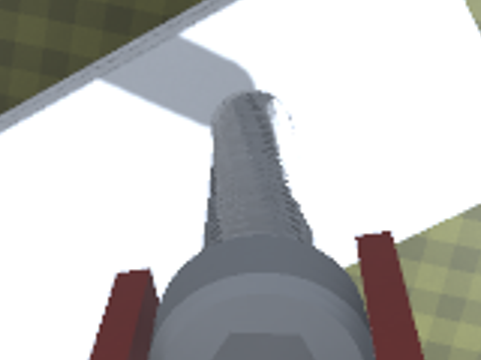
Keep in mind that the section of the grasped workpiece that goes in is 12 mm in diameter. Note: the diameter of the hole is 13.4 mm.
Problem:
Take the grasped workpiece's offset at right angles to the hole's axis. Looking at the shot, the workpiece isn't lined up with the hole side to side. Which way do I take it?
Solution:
Left

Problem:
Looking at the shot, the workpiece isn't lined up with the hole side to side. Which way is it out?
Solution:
Right

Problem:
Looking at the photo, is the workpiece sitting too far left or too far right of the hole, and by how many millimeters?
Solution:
Too far right, 0.9 mm

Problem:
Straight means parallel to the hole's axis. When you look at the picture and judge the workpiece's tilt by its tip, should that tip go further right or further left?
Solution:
The tip should go further right.

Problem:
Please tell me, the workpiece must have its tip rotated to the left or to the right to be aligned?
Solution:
To the right.

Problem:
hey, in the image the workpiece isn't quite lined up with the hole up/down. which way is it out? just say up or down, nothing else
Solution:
up

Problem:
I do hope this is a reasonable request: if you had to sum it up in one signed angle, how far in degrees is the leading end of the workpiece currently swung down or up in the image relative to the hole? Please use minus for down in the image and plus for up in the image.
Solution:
+2°

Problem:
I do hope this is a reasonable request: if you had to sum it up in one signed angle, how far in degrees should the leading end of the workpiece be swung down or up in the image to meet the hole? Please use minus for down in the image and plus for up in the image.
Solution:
-2°
